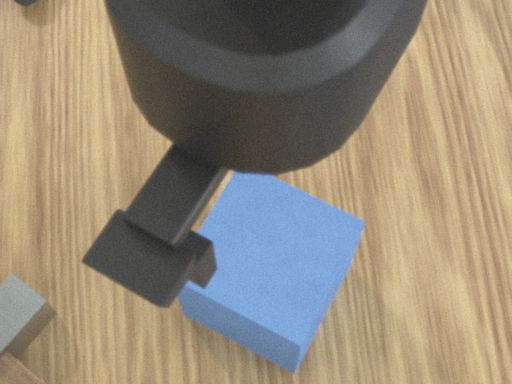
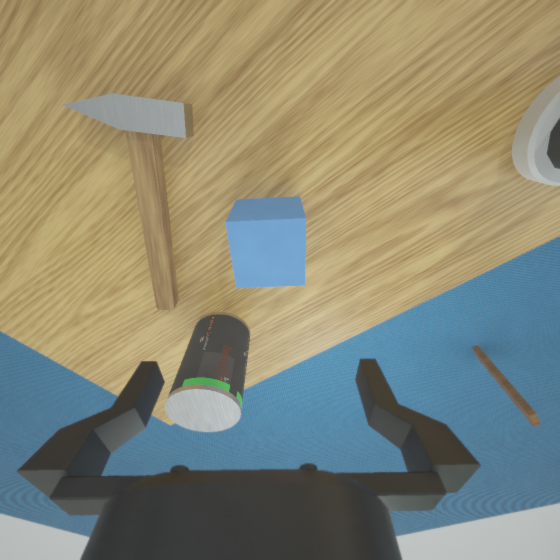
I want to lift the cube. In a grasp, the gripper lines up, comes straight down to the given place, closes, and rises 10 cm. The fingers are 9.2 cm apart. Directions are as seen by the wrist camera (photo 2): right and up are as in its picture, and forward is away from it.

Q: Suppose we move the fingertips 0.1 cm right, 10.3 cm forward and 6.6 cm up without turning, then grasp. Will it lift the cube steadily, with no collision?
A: Yes
